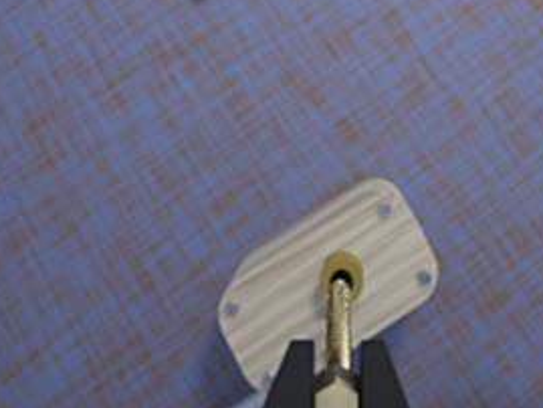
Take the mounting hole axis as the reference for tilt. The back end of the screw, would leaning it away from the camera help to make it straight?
No

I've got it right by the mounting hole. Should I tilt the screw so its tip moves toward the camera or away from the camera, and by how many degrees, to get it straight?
Tip away from the camera, 11°

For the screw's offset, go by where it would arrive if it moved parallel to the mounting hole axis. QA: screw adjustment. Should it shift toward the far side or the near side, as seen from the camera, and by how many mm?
Far side, 1 mm

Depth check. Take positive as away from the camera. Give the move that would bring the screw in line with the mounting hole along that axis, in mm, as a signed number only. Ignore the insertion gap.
+1
